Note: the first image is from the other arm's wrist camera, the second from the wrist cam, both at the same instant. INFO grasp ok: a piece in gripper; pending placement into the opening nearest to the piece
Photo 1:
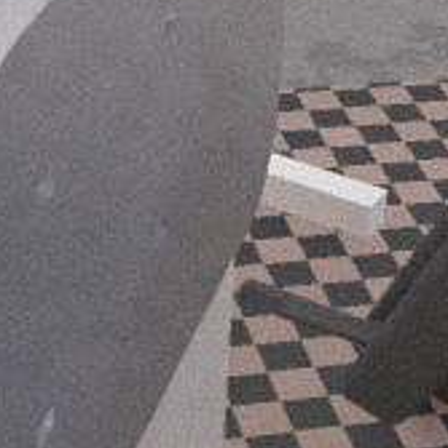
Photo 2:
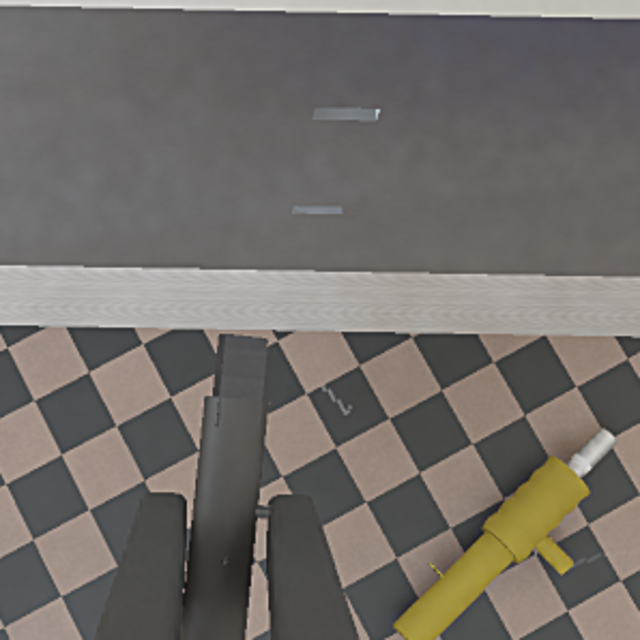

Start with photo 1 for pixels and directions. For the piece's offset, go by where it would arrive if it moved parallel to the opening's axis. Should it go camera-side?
No.
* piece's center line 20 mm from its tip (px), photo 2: (223, 530)
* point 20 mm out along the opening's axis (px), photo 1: (307, 255)
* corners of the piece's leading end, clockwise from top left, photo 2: (218, 333), (225, 333), (268, 338), (260, 338)
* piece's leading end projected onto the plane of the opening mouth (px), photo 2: (245, 213)
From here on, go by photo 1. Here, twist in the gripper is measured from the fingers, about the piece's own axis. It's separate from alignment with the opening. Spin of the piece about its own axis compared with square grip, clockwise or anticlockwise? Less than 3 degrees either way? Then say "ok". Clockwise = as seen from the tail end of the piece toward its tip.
clockwise
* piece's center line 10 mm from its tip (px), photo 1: (312, 314)
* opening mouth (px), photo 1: (163, 229)
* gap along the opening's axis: 13.1 mm
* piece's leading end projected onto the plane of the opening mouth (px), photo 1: (146, 271)
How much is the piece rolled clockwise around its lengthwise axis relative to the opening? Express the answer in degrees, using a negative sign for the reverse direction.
19
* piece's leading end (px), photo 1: (241, 289)
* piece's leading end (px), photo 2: (243, 335)
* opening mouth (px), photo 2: (318, 210)
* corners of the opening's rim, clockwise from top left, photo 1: (169, 210), (168, 229), (157, 248), (158, 229)
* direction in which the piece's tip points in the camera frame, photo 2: [0.10, -0.99, 0.11]
